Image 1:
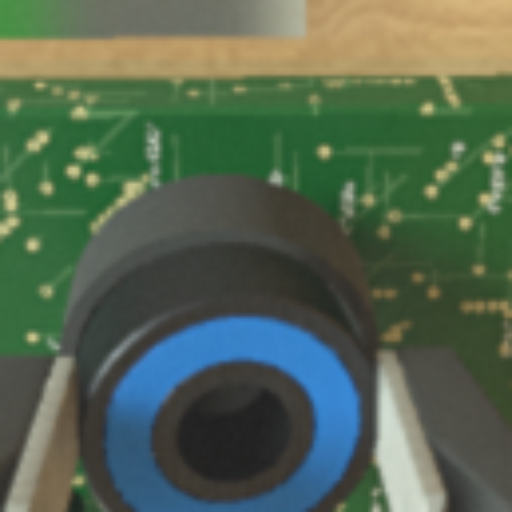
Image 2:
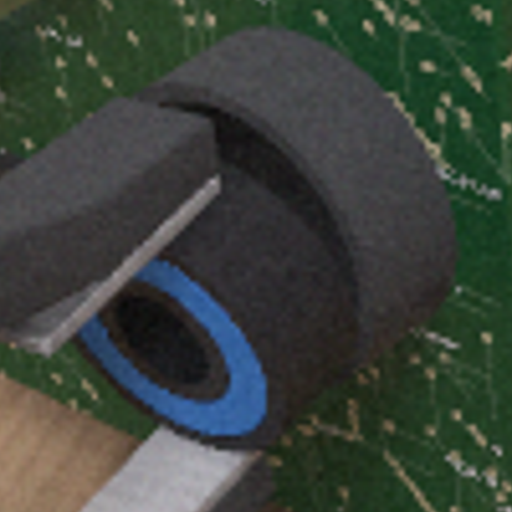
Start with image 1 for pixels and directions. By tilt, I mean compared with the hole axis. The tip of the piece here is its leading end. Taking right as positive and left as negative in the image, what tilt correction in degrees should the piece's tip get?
8°

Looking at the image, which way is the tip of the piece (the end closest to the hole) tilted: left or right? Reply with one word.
left

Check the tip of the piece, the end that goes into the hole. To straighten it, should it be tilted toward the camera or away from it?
Toward the camera

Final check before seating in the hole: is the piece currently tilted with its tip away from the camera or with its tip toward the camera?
It is tilted with its tip 4° away from the camera.

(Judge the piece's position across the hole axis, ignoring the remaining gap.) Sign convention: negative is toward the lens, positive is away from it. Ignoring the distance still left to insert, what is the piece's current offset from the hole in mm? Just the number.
-3.0

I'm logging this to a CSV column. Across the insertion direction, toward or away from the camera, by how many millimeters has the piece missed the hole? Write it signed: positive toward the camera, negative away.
3.0
